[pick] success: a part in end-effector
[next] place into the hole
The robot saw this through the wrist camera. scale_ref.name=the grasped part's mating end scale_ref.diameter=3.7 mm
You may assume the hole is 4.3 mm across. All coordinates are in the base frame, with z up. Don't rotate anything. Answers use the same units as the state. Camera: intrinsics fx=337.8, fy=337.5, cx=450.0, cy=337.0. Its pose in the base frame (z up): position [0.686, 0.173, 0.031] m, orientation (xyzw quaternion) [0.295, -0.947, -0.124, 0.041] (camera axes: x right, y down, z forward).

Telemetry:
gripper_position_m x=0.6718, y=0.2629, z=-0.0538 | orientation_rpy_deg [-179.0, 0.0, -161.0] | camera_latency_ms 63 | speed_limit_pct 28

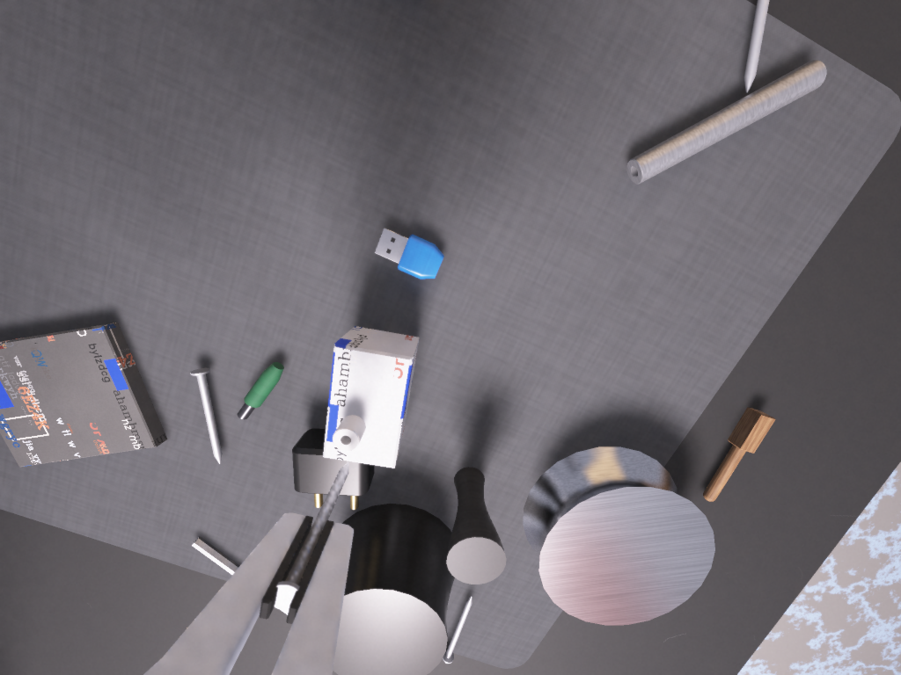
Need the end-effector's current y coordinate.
0.2629
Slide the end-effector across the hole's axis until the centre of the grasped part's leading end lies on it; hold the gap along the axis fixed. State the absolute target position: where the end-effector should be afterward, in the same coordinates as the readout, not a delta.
x=0.6774, y=0.2571, z=-0.0538
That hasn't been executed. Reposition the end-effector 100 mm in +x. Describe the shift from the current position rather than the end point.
x=0.1000, y=0.0000, z=0.0000
